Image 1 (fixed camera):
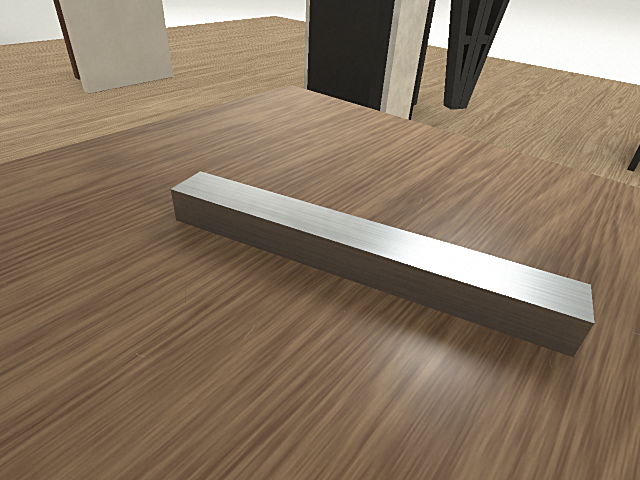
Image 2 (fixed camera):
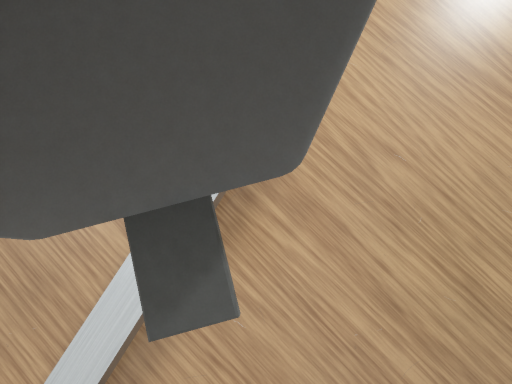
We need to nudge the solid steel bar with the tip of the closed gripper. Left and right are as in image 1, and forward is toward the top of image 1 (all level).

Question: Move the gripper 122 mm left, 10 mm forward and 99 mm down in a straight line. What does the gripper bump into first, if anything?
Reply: Nothing
